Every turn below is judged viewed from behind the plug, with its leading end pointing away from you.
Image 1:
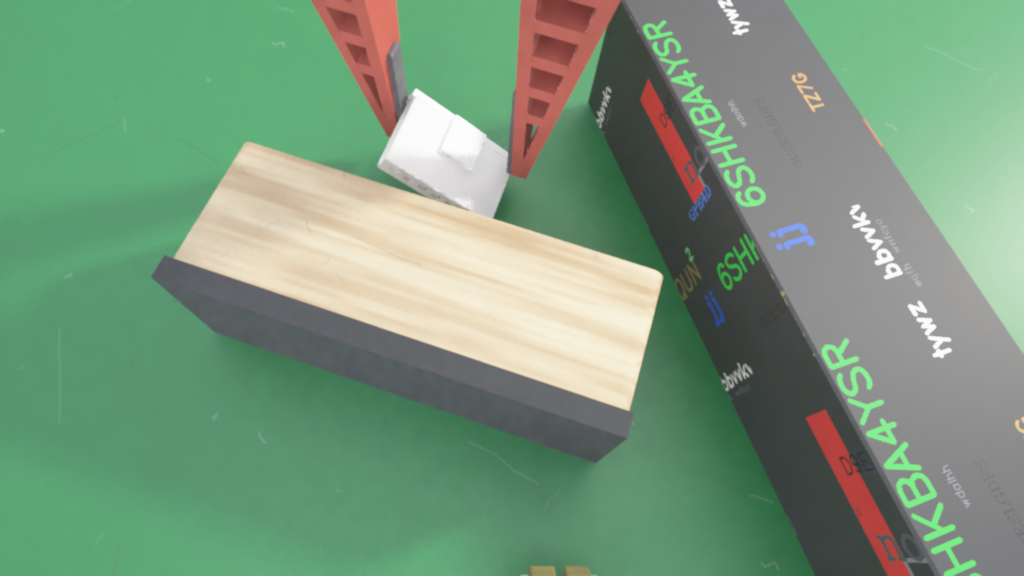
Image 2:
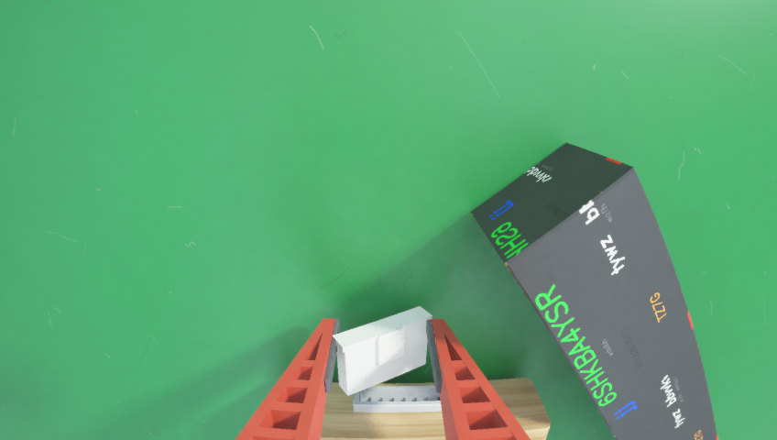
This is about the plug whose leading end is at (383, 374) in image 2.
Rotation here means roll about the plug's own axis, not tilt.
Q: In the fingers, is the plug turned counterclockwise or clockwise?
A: counterclockwise
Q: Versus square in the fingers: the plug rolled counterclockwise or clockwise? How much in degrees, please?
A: 31.8° counterclockwise
